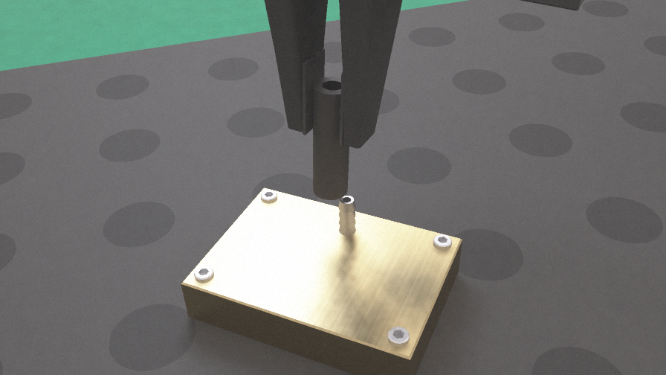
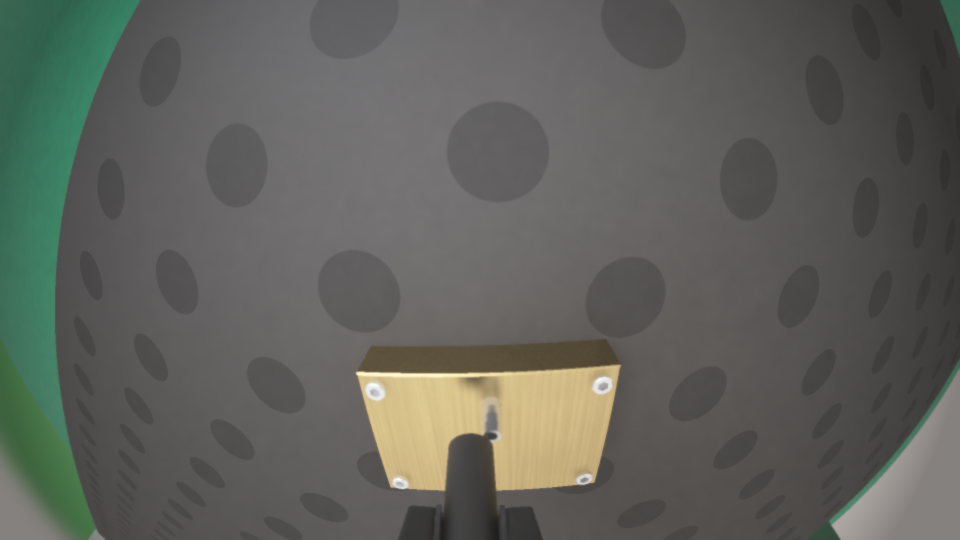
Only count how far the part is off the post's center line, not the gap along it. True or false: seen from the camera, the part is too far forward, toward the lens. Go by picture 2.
False
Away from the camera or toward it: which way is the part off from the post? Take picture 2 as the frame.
away
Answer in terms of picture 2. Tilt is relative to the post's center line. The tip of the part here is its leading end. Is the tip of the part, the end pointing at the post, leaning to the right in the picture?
No
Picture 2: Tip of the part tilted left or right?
Left
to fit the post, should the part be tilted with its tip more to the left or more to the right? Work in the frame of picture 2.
right
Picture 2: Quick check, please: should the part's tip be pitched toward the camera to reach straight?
Yes
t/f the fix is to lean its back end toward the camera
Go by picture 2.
false
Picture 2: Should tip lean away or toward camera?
toward
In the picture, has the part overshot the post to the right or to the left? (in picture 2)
It has overshot to the left.
